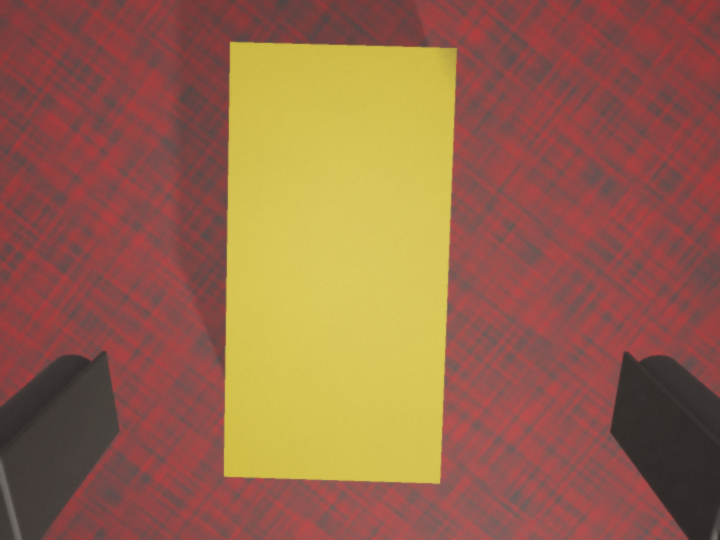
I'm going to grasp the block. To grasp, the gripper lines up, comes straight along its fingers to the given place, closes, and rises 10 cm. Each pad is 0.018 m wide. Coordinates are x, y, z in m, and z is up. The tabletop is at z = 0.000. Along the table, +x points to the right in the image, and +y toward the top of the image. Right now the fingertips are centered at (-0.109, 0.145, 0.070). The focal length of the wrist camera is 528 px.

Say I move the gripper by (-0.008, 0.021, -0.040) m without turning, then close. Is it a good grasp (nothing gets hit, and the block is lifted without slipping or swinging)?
Yes
